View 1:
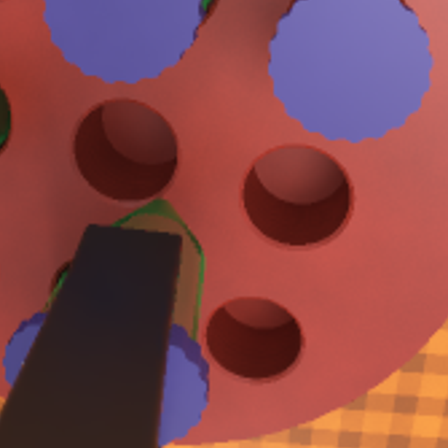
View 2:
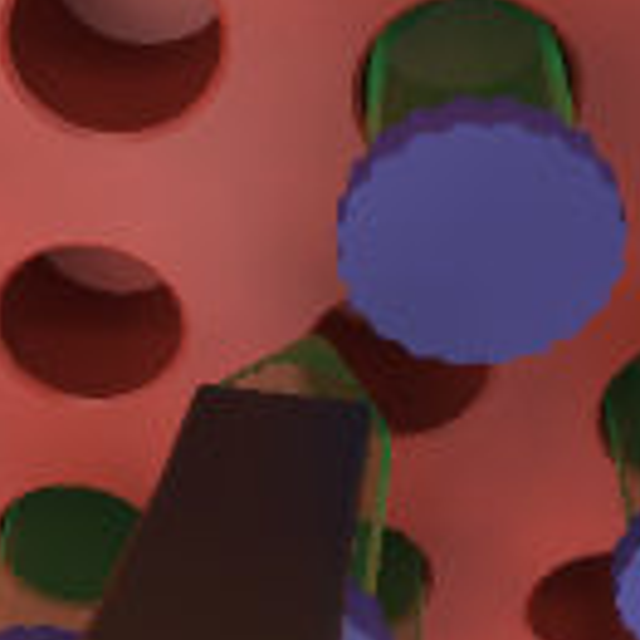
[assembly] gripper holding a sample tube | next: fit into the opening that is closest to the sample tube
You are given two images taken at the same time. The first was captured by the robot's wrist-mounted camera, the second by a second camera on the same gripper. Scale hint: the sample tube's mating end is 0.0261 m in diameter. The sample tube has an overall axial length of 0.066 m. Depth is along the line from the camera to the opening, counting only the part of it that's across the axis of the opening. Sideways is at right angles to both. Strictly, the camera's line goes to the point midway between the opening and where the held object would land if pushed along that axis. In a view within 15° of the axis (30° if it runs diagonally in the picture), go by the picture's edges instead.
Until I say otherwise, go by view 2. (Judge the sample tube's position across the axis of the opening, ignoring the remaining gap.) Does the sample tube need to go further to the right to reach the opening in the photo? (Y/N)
Y
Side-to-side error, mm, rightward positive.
-12 mm
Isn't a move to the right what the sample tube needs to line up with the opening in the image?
Yes
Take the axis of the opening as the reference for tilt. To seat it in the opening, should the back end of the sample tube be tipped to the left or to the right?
right
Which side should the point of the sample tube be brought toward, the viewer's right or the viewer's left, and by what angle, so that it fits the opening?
The viewer's left, 5.2°
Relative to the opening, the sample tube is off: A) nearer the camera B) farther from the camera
A
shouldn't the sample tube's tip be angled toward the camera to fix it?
yes
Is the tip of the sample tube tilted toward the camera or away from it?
away
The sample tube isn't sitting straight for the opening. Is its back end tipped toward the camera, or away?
Toward
